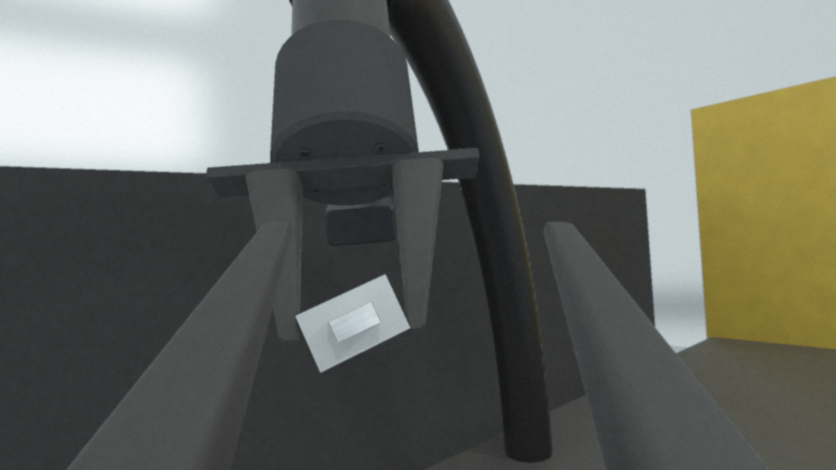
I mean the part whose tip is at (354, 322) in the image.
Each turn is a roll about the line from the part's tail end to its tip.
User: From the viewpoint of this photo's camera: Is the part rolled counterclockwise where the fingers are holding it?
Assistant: yes

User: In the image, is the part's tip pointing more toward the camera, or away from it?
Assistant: toward
